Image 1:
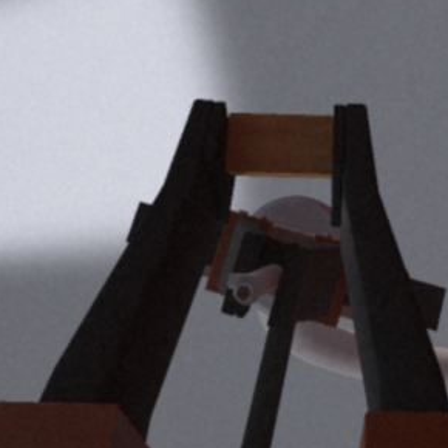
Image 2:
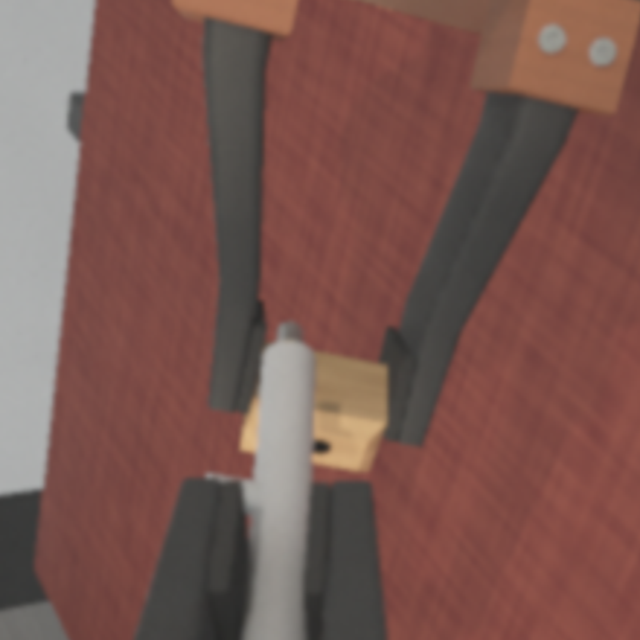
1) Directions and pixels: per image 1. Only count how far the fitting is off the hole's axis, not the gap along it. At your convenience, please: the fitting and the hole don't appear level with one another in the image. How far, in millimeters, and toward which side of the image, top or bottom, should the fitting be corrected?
Toward the top, 31.8 mm
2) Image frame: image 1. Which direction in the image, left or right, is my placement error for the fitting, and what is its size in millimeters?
Left, 11.5 mm
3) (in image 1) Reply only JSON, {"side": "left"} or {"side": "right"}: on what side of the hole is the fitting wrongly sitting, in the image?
{"side": "left"}
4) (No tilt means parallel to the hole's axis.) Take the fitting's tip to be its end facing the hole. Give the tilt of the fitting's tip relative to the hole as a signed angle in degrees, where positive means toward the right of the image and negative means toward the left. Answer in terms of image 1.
-2°
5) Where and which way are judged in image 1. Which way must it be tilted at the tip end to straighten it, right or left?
right
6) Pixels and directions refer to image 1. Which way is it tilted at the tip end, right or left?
left
